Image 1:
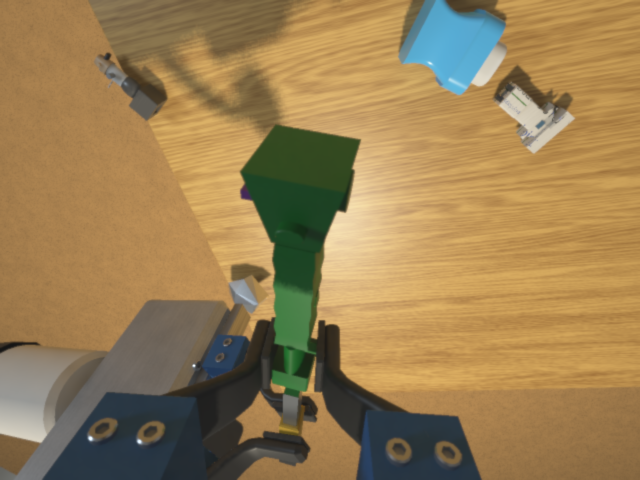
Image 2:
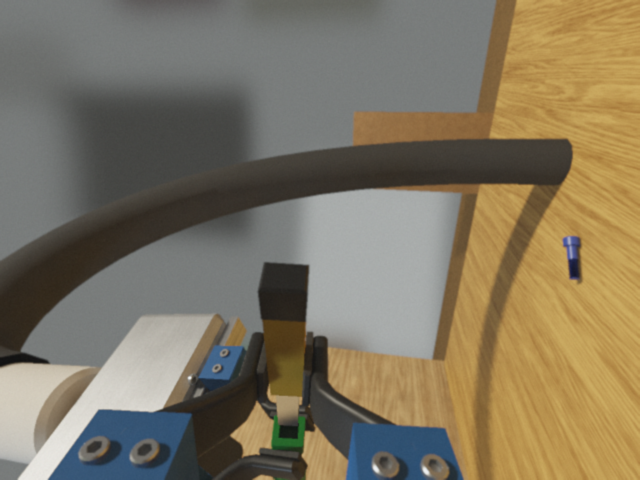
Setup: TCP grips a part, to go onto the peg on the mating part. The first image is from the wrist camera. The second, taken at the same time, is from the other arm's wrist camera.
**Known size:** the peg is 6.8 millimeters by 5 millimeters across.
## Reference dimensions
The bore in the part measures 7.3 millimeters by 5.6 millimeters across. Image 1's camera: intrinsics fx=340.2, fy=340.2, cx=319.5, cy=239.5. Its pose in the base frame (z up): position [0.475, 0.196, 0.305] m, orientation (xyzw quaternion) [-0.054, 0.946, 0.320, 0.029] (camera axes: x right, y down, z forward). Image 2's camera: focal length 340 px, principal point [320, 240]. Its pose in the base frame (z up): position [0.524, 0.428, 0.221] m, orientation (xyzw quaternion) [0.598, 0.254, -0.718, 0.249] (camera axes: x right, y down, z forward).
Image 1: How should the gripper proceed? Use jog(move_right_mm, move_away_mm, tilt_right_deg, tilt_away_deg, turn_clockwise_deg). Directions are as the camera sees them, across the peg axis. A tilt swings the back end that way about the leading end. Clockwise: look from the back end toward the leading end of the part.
jog(0.0, 0.2, 0, 0, 0)
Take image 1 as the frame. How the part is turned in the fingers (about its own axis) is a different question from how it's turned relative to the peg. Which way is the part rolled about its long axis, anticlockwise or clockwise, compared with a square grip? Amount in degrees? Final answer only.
9.9 deg clockwise
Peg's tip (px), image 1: [293, 385]
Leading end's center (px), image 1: [294, 368]
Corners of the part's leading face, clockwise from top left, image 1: [283, 345], [316, 354], [306, 393], [271, 383]
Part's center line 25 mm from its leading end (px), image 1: [297, 322]
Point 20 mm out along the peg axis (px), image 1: [295, 355]
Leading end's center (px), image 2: [288, 430]
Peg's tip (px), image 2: [288, 417]
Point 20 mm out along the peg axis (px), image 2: [289, 437]
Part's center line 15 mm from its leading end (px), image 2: [289, 443]
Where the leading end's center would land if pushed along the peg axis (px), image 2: [288, 417]
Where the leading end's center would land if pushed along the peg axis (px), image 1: [293, 386]
